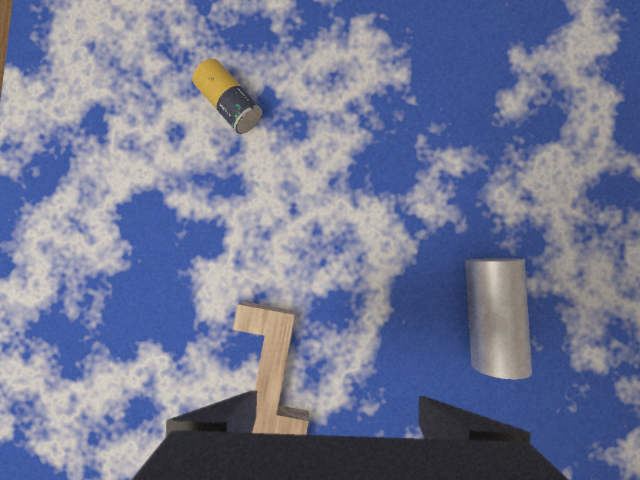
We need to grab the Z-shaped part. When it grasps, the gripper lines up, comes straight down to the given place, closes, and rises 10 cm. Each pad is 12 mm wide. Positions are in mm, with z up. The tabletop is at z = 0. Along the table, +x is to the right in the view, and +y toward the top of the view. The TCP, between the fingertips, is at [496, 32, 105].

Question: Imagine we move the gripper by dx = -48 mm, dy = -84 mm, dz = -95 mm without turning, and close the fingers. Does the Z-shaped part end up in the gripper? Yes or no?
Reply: No
